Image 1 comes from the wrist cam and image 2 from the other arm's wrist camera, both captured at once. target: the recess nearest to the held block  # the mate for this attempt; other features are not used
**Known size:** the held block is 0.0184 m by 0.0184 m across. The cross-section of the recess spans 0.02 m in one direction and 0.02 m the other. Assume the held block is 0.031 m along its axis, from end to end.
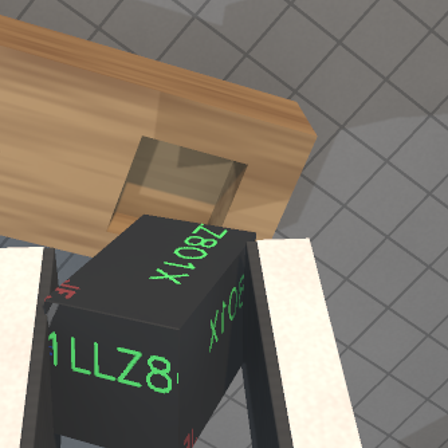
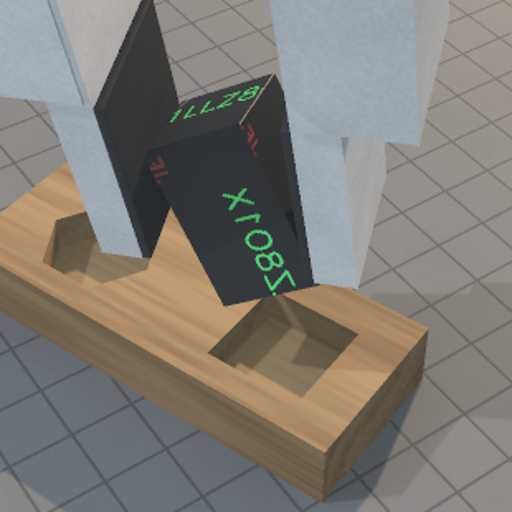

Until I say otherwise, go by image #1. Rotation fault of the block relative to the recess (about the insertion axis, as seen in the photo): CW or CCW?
CCW
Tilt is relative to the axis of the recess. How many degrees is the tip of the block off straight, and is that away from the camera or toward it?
16°, away from the camera
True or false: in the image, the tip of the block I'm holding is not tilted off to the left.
True
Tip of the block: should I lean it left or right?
Left.
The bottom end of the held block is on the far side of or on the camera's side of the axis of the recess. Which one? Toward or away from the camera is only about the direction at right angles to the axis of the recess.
far side
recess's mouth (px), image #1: (176, 198)
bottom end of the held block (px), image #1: (198, 278)
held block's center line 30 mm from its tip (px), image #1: (113, 379)
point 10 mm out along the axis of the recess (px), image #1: (183, 228)
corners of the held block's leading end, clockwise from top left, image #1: (144, 213), (256, 232), (253, 345), (144, 321)
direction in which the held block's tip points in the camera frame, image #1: [0.40, -0.16, 0.90]
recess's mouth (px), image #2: (283, 343)
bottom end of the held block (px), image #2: (287, 266)
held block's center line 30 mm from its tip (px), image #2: (211, 116)
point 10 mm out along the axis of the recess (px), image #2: (284, 306)
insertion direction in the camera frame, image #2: [-0.02, 0.74, 0.67]
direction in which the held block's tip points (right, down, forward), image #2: [0.40, 0.83, 0.39]
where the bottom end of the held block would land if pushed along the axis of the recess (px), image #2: (285, 350)
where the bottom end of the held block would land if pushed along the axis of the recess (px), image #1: (181, 205)
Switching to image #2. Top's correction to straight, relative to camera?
18° toward the camera.
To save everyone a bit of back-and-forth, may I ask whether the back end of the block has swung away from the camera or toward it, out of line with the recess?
Away
